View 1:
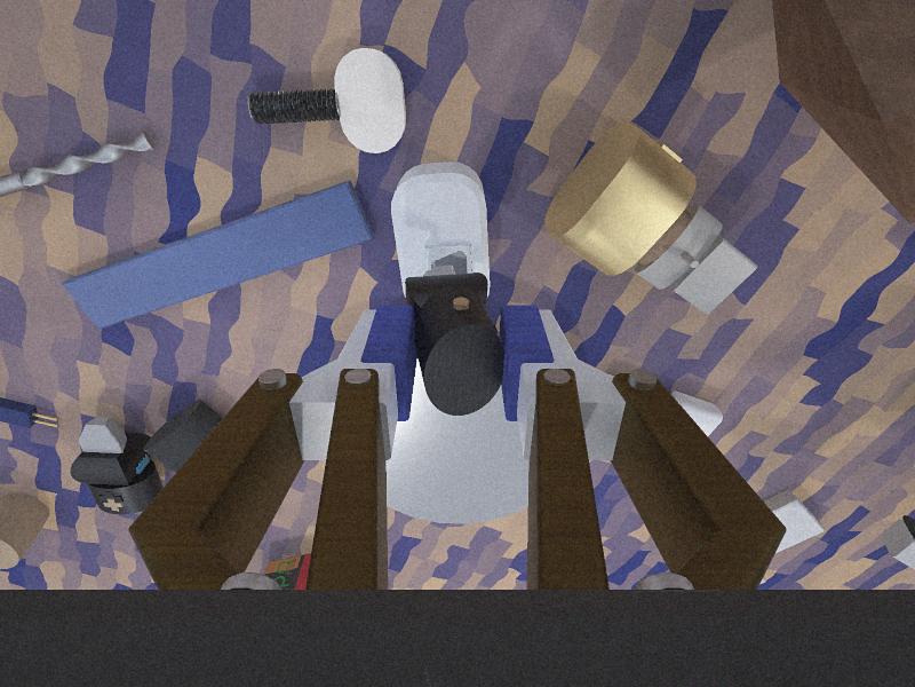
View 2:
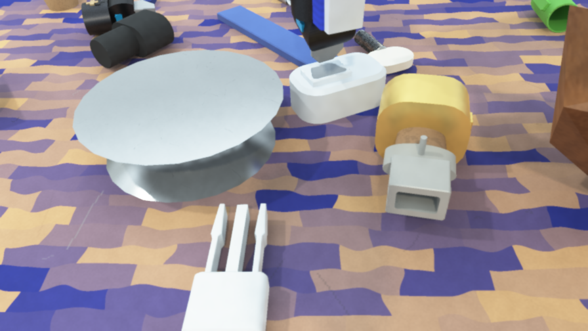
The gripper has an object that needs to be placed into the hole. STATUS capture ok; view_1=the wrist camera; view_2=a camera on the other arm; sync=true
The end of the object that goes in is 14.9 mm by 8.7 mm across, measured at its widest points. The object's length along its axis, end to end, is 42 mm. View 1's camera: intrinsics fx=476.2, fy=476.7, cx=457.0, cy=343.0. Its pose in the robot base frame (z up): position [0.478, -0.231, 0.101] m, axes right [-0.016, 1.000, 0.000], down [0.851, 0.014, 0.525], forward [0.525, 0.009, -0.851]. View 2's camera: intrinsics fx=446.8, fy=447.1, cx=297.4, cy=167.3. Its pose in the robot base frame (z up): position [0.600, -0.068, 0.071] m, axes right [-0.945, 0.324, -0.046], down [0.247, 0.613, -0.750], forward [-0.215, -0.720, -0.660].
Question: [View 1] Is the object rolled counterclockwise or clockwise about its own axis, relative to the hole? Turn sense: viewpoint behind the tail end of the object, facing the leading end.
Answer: clockwise

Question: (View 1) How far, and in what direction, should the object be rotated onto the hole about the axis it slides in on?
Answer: 6 degrees counterclockwise

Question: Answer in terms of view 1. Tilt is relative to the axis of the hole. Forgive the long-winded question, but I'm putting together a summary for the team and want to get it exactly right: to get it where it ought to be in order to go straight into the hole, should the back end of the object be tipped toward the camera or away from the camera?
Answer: Toward

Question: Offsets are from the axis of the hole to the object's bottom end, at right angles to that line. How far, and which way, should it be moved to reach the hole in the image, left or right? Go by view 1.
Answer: 5.0 mm right

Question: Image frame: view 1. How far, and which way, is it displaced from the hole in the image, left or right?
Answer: 5.0 mm left

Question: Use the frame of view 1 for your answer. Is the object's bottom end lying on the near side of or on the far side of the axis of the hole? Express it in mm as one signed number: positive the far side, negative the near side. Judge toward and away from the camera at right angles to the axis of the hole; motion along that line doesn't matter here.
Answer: -1.1

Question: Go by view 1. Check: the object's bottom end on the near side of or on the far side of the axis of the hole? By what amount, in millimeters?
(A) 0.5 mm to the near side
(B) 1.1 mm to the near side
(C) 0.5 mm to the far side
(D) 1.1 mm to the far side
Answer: B

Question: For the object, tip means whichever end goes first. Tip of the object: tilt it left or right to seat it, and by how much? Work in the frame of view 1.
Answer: Right by 13°
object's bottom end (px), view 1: (432, 278)
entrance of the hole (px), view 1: (450, 278)
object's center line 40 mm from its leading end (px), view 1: (463, 368)
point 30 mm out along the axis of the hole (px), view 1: (448, 330)
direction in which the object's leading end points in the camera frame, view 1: [-0.21, -0.60, 0.77]
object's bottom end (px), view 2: (324, 58)
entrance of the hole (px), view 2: (326, 69)
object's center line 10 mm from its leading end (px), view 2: (324, 40)
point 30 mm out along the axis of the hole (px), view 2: (325, 1)
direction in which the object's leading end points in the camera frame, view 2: [0.07, 0.57, 0.82]
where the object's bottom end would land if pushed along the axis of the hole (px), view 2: (324, 64)
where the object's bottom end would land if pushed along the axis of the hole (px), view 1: (433, 273)
